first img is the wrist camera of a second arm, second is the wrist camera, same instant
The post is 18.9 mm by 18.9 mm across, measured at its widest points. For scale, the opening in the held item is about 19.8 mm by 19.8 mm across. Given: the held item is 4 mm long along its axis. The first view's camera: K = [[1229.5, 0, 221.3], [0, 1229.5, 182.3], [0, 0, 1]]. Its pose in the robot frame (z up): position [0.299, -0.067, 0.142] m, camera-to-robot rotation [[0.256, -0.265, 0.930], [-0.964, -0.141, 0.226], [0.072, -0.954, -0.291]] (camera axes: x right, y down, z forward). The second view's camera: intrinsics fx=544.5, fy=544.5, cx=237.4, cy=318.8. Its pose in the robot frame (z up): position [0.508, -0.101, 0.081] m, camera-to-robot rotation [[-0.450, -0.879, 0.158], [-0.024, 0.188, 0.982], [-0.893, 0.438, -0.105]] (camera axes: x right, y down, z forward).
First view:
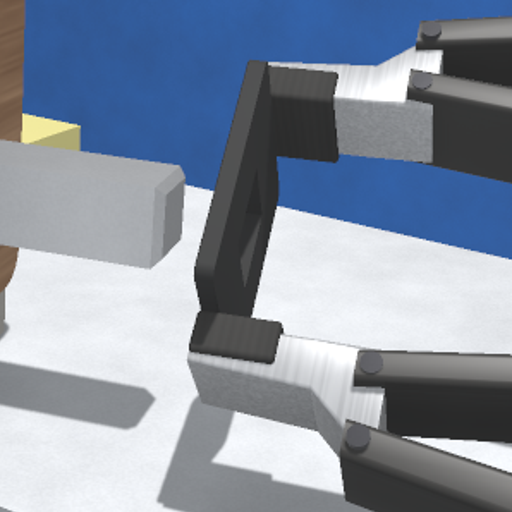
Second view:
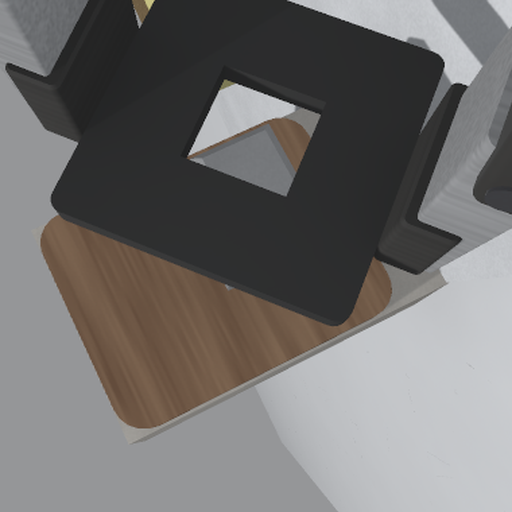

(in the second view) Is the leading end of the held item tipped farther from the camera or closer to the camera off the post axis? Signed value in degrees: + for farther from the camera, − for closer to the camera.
-1.9
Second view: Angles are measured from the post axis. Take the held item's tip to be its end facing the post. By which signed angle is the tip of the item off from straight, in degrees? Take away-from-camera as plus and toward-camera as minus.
-1.9°
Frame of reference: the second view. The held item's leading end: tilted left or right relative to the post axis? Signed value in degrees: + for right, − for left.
1.1
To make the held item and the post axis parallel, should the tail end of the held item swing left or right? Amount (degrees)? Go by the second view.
right, 1.1°
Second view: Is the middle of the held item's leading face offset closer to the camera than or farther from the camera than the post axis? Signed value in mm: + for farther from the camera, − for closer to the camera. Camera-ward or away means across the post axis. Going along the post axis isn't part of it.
-0.3
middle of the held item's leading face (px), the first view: [233, 226]
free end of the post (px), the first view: [173, 217]
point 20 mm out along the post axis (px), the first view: [260, 231]
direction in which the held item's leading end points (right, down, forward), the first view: [-0.97, -0.13, 0.19]
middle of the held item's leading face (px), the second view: [253, 141]
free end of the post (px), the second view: [249, 173]
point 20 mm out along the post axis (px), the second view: [255, 121]
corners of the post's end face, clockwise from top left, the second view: [202, 158], [265, 129], [298, 188], [234, 218]
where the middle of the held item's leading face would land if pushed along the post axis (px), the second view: [250, 175]
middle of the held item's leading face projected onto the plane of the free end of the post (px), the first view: [173, 217]
